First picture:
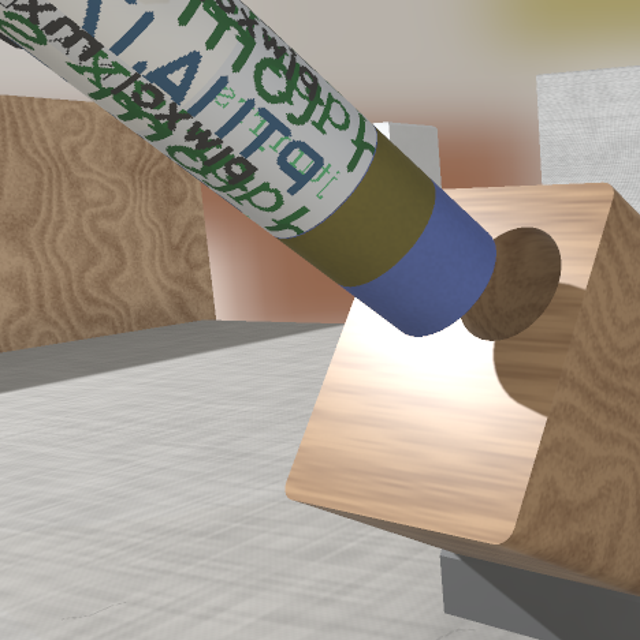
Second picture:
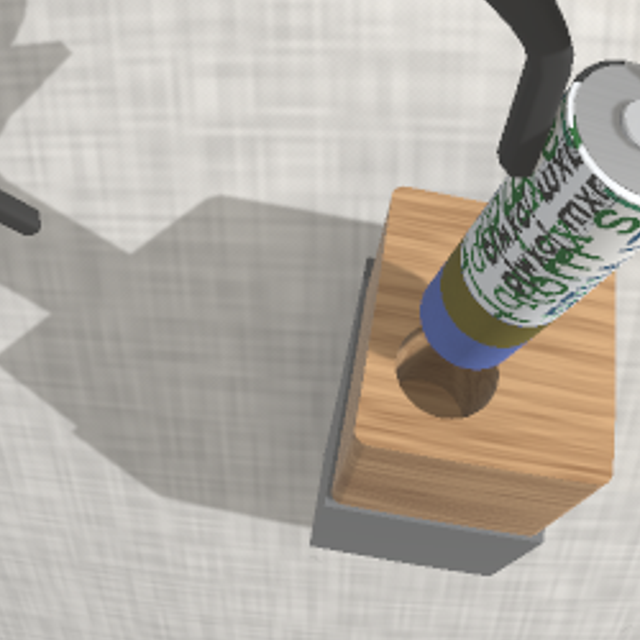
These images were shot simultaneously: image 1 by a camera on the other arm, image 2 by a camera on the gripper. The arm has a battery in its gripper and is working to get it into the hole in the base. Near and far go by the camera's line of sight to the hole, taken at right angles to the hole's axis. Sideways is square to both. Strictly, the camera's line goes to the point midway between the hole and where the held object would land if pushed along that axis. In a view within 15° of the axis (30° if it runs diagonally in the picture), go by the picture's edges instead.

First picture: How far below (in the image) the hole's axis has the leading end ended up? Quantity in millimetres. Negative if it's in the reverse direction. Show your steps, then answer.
Leading end at [445, 282], hole at [508, 282]
Gap along the axis ≈ 12.2 mm
Pushed straight in, it lands at [492, 313]
Its miss has a component of 34.6 px down in the image
Scale that way ≈ 5.85 px/mm
Offset = 34.6 / 5.85 = 5.9 mm
So: +5.9
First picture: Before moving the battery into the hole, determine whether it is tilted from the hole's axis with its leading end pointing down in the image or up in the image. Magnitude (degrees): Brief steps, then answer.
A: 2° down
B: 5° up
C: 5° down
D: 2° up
Leading end at [445, 282]
50 mm back along its center line: [176, 57]
If it were straight, that would be at [171, 98]
The difference has a component of 36.7 px up in the image
At about 8.27 px/mm, that's 36.7 / 8.27 = 4.4 mm
Its rear end leans asin(4.4 / 50) = 5° that way, so its leading end points down in the image
So: C
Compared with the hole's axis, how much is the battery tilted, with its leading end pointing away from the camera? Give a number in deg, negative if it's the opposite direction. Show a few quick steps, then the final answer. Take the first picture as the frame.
Leading end at [445, 282]
50 mm back along its center line: [176, 57]
If it were straight, that would be at [171, 98]
The difference has a component of 25.2 px away from the camera
At about 3.72 px/mm, that's 25.2 / 3.72 = 6.8 mm
Its rear end leans asin(6.8 / 50) = 8° that way, so its leading end points toward the camera
So: -8
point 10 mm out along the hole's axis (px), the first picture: [471, 256]
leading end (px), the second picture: [471, 317]
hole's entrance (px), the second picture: [447, 369]
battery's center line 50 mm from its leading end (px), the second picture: [579, 202]
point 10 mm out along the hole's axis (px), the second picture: [459, 347]
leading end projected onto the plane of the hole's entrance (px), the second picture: [457, 344]
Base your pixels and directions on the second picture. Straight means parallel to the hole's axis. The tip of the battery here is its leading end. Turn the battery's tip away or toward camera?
toward
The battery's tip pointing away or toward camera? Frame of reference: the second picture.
away
